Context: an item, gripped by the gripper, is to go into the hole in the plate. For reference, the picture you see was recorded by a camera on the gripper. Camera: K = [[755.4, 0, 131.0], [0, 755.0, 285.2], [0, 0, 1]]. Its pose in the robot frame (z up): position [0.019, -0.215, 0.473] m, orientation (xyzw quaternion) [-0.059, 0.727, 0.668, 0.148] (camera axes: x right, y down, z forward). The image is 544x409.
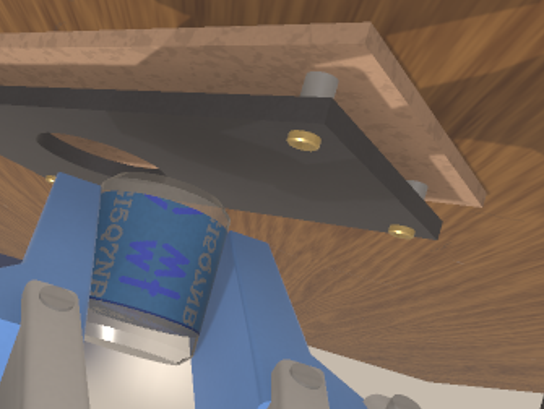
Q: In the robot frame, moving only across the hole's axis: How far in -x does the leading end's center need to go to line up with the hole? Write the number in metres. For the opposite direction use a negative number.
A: -0.0214
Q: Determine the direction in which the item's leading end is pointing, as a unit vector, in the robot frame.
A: [0.03, 0.08, -1.00]
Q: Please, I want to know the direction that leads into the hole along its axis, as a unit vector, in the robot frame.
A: [0.00, 0.00, -1.00]
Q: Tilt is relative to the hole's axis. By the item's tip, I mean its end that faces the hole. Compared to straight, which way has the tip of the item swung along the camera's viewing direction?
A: Away from the camera
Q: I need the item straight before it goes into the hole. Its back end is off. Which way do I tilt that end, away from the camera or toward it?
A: Away from the camera.
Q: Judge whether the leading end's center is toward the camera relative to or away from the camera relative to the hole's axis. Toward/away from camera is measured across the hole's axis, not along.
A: Toward
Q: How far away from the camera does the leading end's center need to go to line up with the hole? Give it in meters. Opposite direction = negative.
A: 0.0371
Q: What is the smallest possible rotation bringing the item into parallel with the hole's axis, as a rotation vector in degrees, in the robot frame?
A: [-5, 2, 0]
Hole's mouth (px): (101, 159)
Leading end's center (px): (168, 194)
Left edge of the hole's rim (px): (35, 138)
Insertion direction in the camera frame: [0.29, -0.95, 0.06]
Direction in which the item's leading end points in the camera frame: [0.28, -0.95, 0.15]
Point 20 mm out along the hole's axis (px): (75, 242)
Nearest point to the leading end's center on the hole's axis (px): (88, 202)
